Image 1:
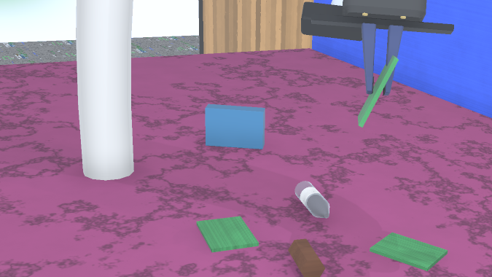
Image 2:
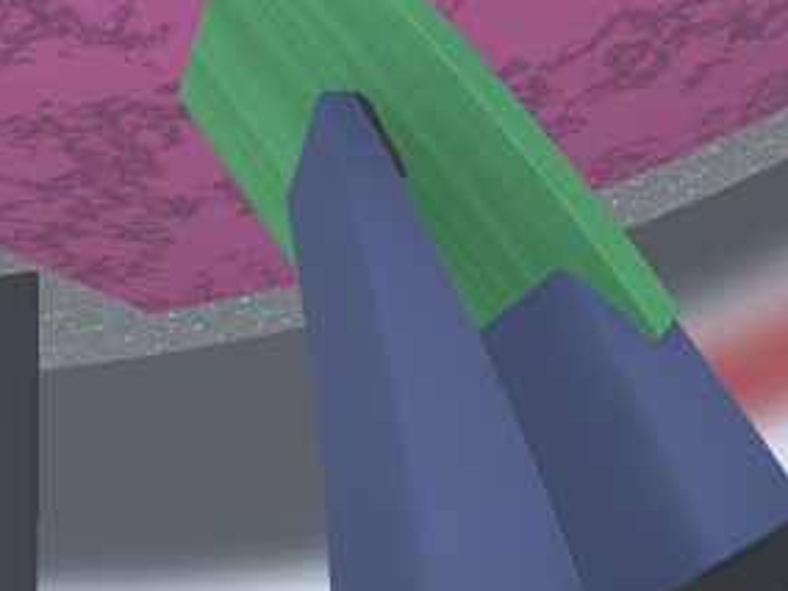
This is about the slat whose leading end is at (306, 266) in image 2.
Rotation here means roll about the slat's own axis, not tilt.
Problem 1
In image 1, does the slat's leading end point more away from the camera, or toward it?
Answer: toward

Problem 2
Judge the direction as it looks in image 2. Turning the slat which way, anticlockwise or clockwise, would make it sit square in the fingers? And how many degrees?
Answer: clockwise, 24°

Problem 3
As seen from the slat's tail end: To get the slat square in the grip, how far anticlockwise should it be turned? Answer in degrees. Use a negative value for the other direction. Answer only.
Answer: -24

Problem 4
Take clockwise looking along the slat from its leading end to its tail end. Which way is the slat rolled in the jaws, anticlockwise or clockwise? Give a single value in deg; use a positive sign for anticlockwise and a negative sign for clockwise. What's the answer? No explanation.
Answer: -24

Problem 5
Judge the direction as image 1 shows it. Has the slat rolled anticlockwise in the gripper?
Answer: no
